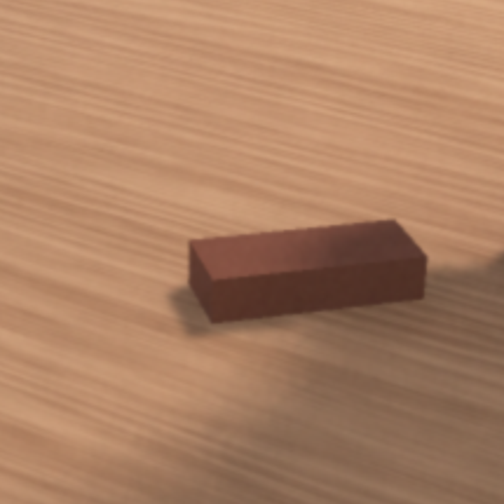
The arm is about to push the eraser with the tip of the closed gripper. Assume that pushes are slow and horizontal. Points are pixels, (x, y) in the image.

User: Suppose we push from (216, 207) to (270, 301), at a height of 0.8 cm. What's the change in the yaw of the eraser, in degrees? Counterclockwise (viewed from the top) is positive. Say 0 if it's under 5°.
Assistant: 58
